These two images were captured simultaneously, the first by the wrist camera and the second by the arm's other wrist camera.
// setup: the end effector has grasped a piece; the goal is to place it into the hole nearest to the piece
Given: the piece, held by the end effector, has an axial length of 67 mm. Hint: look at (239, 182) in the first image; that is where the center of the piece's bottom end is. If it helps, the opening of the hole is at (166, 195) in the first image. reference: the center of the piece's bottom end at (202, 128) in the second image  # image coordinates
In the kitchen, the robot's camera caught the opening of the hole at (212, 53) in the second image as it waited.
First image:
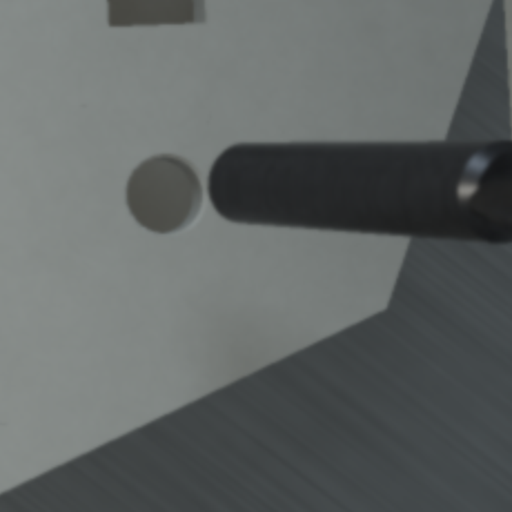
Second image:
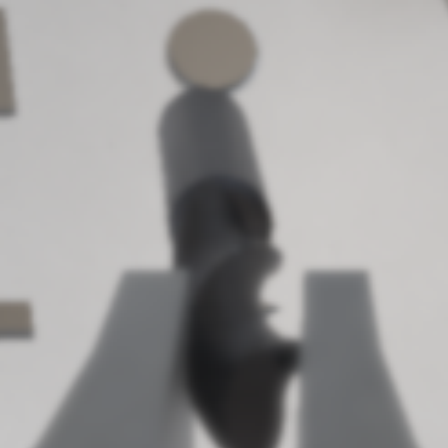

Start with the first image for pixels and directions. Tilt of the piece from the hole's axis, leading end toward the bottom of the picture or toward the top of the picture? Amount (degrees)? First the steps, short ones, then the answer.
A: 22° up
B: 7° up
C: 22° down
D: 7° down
Leading end at (239, 182)
20 mm back along its center line: (406, 188)
If it were straight, that would be at (377, 163)
The difference has a component of 29.3 px toward the bottom of the picture
At about 12.33 px/mm, that's 29.3 / 12.33 = 2.4 mm
Its tail end leans asin(2.4 / 20) = 7° that way, so its leading end points toward the top of the picture
Final answer: B
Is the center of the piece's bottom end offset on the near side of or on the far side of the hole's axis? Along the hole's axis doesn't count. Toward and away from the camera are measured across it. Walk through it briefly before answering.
The first image: leading end at (239, 182), hole at (166, 195)
The second image: leading end at (202, 128), hole at (212, 53)
Let g be the gap along the axis, d the offset away from the first image's camera, and s the offset downward in the first image
s ≈ -0.2 mm
In the first image it looks 6.3 mm out along the axis: 0.46 g + 0.89 d = 6.3
In the second image it looks 6.4 mm out along the axis: 0.34 g - 0.9 d - 0.28 s = 6.4
Solving: g = 15.8 mm, d = -1.1 mm
Final answer: near side
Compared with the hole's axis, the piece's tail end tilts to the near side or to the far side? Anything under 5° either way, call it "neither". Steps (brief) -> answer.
If it were straight, the piece would be seen about 30° from end-on
It's seen about 37° from end-on
Its tail end leans 37 - 30 = 7° to the far side, so its leading end points to the near side
Final answer: far side
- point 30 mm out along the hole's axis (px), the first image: (344, 170)
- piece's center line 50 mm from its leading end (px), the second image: (238, 319)
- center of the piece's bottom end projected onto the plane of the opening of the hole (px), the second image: (212, 64)
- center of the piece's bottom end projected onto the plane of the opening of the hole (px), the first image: (156, 194)
